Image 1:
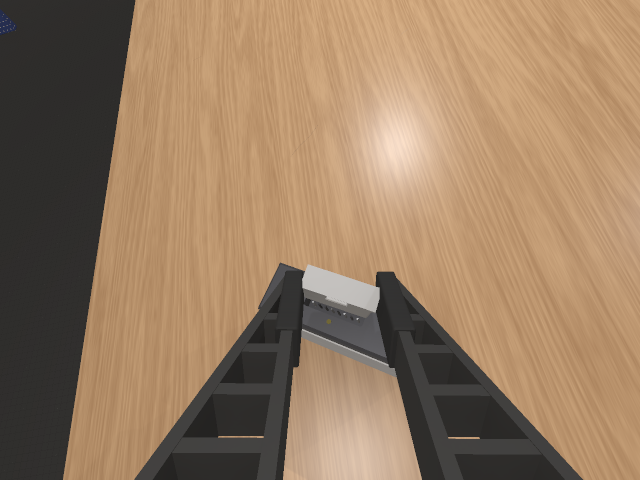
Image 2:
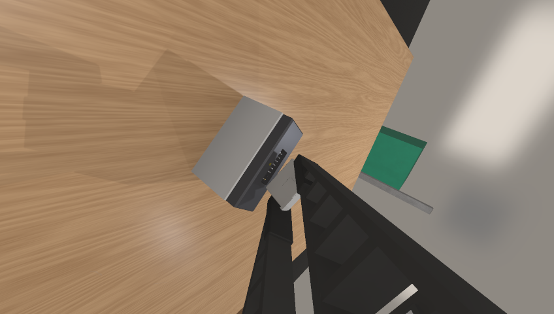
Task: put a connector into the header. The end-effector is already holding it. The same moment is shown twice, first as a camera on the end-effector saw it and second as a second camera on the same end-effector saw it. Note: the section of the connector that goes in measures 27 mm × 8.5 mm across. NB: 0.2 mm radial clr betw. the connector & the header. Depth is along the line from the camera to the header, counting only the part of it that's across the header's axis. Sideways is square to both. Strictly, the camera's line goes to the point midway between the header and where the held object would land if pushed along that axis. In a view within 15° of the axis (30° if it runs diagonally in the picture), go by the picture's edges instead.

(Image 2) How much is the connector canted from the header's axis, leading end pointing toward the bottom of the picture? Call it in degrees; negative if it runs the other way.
-13

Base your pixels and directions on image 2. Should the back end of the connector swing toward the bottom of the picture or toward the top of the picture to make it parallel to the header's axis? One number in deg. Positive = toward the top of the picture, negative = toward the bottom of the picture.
+13

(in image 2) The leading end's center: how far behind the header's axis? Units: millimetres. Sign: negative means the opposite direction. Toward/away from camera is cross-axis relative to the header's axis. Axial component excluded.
+2.2

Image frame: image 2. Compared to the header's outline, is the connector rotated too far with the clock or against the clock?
against

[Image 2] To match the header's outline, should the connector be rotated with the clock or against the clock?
with

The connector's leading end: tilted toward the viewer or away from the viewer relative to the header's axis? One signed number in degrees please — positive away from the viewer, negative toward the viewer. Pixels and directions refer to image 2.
+1

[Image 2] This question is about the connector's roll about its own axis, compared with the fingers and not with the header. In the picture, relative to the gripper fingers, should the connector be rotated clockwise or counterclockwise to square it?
It should be rotated counterclockwise.

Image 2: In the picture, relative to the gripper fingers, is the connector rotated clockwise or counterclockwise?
It's rotated clockwise.
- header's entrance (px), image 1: [335, 305]
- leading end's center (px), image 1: [338, 298]
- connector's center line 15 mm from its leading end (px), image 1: [340, 290]
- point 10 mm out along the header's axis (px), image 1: [331, 299]
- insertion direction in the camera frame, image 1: [0.20, 0.42, 0.88]
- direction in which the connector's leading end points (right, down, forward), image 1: [-0.01, 0.33, 0.94]
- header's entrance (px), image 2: [274, 167]
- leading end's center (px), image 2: [281, 174]
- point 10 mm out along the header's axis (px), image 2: [285, 174]
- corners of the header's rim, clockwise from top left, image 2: [282, 148], [287, 153], [266, 185], [260, 182]
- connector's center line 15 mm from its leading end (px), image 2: [295, 189]
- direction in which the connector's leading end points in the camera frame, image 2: [-0.60, -0.61, 0.52]
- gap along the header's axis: 6.3 mm
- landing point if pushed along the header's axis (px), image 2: [274, 169]
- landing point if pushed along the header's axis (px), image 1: [340, 302]
